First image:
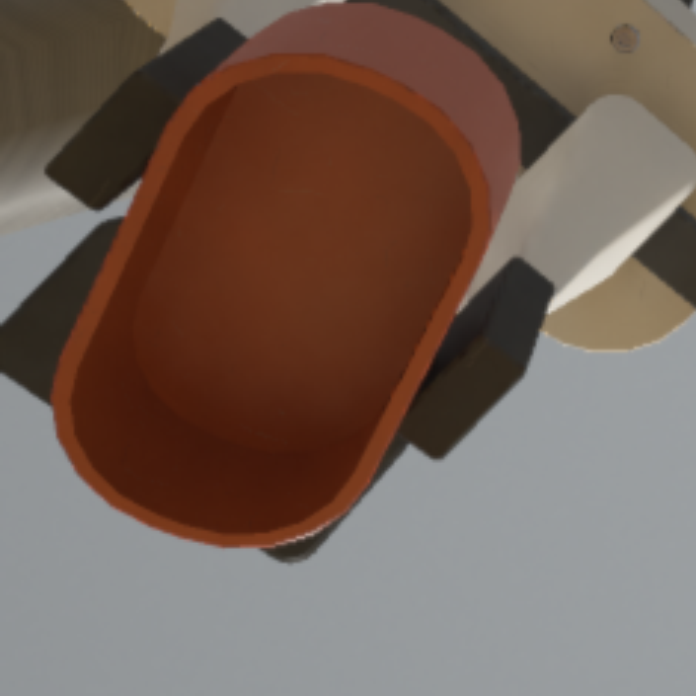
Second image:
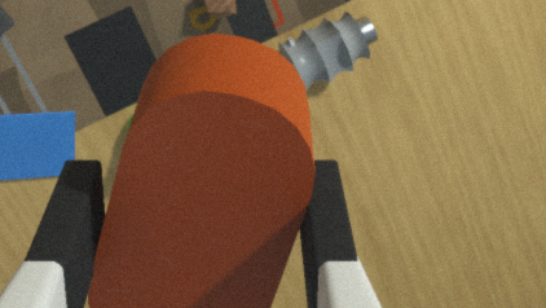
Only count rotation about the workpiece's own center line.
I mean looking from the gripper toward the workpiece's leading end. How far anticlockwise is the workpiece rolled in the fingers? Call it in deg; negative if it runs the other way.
-15
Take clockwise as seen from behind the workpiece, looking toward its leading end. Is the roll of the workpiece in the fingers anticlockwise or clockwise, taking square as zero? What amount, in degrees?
15° clockwise
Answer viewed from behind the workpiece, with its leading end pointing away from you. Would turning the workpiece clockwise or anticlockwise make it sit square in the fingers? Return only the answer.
anticlockwise
